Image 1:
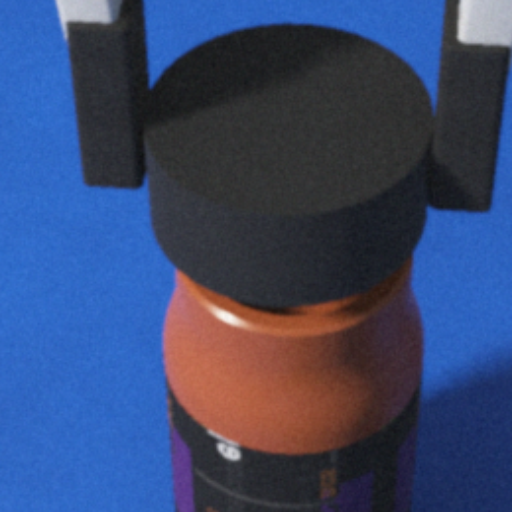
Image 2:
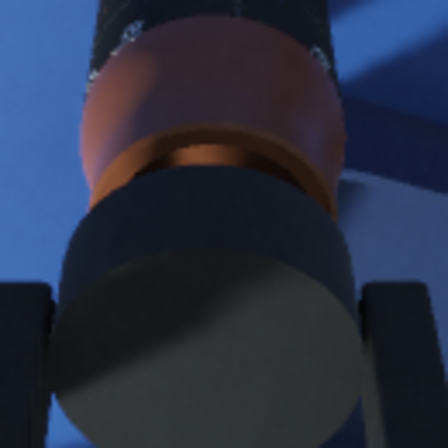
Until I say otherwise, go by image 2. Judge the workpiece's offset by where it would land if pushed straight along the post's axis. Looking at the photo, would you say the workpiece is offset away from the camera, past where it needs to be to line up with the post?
Yes
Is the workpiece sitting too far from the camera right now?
Yes
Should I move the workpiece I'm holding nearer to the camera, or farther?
I should move it nearer.
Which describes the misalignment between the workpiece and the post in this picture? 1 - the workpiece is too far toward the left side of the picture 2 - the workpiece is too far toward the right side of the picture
1
